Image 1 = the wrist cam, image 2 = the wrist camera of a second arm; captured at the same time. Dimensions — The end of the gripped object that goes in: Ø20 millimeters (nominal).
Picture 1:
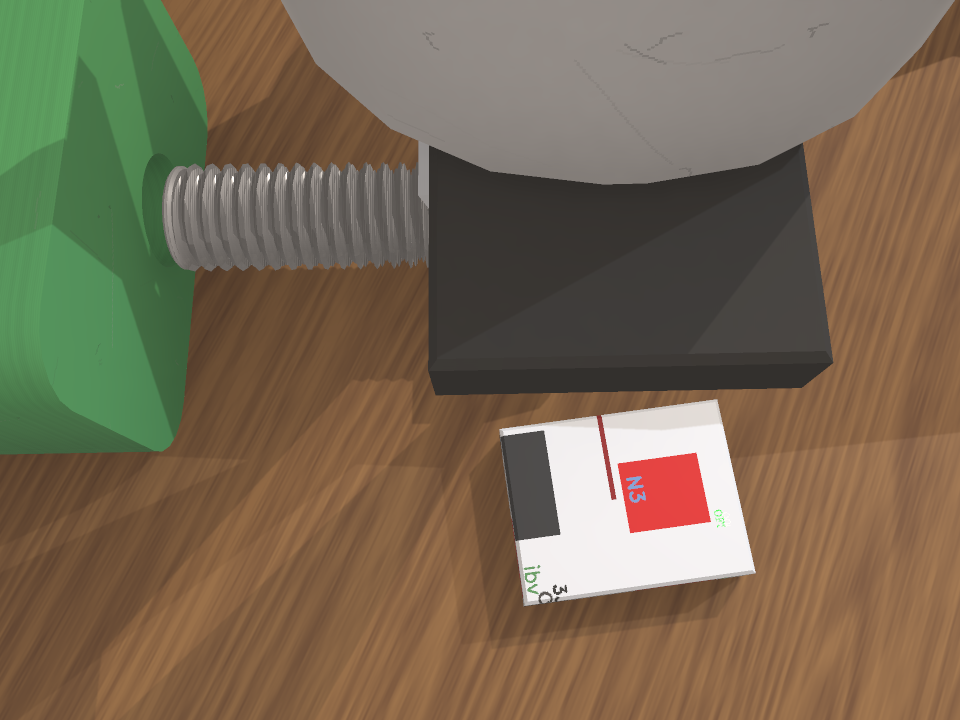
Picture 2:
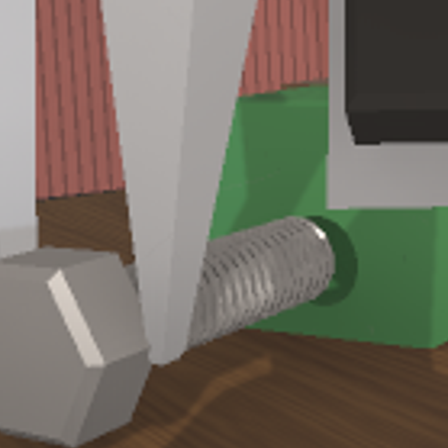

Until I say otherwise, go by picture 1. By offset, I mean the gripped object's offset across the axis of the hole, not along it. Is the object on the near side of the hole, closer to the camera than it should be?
Yes
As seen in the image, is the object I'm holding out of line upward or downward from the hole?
downward
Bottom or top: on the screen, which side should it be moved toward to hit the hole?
top
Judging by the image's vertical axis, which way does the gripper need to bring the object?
Up
